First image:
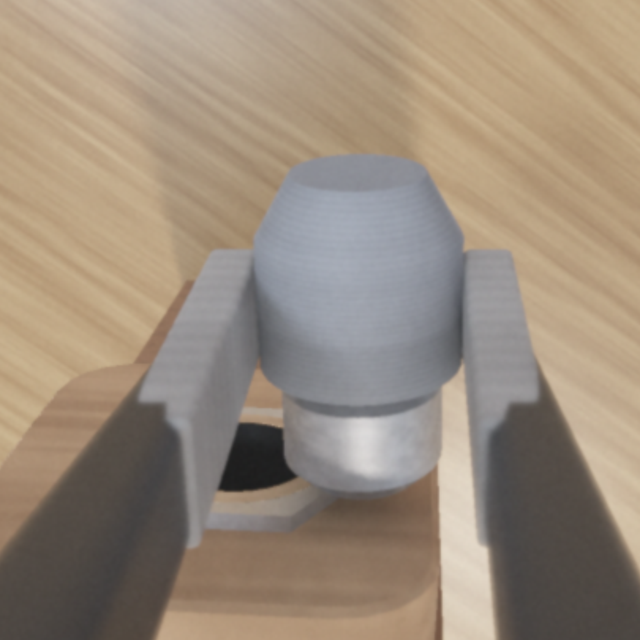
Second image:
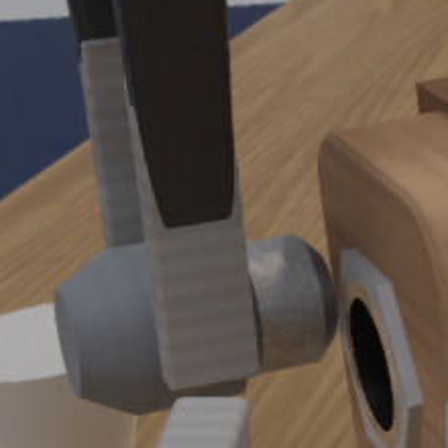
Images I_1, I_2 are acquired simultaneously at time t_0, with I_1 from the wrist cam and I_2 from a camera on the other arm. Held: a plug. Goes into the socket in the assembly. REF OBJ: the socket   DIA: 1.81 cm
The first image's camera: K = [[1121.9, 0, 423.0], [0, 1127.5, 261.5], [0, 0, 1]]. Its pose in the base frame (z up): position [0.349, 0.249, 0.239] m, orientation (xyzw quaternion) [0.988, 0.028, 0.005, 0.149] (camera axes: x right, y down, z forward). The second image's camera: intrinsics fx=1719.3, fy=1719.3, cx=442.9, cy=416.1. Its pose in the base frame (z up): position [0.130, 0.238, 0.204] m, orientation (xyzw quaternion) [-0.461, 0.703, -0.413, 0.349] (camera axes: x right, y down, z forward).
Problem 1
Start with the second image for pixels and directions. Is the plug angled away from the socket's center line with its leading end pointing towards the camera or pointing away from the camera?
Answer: away
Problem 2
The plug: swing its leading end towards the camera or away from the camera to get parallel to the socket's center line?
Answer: towards
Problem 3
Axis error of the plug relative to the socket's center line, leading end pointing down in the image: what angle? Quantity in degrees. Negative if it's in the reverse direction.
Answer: 2
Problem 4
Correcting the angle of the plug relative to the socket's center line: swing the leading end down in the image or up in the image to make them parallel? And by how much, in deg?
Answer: up, 2 degrees
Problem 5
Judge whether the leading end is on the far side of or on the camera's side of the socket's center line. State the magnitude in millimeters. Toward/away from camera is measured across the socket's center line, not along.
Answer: far side, 12.2 mm
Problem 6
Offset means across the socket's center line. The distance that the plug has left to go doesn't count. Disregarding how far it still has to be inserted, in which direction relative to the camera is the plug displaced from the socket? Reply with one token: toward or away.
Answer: away
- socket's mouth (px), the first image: (237, 455)
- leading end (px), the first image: (364, 469)
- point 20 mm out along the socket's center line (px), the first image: (239, 295)
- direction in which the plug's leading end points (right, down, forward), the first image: [0.00, 0.94, 0.35]
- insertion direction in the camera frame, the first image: [-0.06, 0.95, 0.29]
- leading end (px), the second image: (322, 295)
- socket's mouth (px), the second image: (371, 364)
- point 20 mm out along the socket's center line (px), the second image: (222, 400)
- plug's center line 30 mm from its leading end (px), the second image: (105, 335)
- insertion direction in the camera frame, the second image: [0.94, -0.23, 0.26]
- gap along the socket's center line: 1.7 mm
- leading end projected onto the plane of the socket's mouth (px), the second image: (333, 292)
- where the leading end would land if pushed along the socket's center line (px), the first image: (363, 483)
